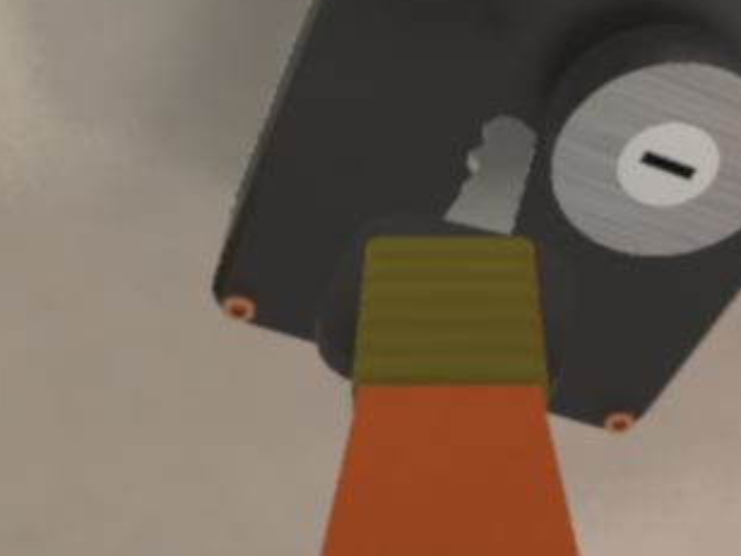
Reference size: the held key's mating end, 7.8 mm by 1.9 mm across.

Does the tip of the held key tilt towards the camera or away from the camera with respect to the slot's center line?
away
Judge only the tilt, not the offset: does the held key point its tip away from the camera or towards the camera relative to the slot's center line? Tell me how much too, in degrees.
6° away
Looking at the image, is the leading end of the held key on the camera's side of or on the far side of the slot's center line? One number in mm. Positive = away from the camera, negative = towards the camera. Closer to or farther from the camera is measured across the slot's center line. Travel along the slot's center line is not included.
-13.2
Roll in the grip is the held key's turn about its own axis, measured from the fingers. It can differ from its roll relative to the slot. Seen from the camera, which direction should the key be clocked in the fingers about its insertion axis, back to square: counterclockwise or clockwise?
counterclockwise
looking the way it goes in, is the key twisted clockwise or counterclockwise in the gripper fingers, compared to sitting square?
clockwise
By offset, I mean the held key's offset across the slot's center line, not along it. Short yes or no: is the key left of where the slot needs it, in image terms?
Yes
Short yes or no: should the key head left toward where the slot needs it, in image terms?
No
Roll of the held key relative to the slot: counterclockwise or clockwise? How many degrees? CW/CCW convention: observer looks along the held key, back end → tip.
16° counterclockwise
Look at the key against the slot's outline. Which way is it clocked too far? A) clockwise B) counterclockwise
B
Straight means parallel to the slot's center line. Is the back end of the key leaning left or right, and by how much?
Left, 11°
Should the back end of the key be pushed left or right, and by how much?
Right, 11°
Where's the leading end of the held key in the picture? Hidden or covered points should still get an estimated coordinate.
(508, 123)
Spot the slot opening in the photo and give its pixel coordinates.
(668, 165)
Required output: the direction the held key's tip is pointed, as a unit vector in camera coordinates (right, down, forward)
[0.20, -0.50, 0.84]
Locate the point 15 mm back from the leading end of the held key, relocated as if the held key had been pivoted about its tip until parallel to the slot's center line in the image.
(515, 191)
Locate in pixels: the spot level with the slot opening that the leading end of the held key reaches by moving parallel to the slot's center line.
(508, 115)
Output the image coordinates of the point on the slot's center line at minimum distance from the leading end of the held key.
(670, 174)
